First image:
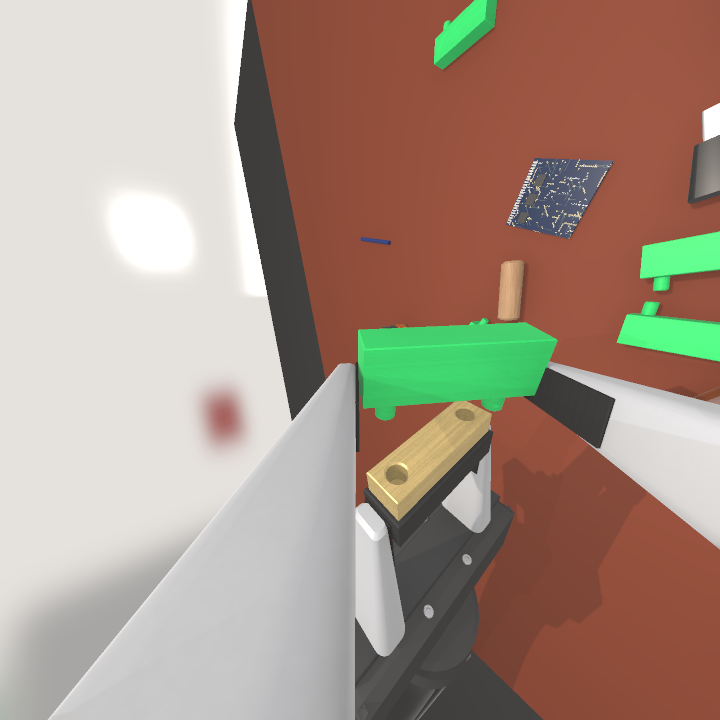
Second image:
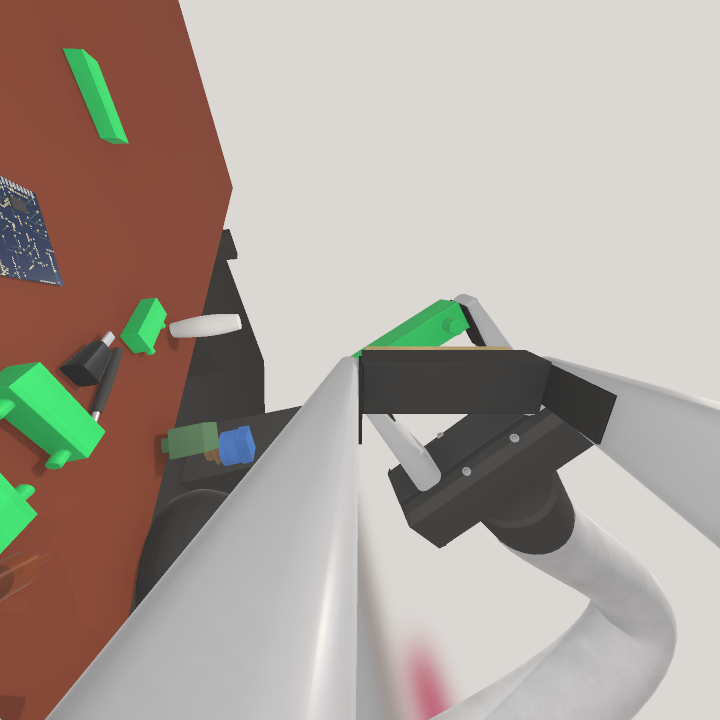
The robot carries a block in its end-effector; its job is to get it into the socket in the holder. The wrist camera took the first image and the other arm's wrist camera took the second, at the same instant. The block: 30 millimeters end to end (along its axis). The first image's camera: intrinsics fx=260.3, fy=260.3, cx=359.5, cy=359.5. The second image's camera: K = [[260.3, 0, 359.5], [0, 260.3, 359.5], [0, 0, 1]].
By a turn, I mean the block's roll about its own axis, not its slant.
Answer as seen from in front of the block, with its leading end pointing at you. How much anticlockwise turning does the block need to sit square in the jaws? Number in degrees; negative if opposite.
6.4
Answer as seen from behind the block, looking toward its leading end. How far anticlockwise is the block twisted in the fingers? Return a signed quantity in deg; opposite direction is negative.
6.4
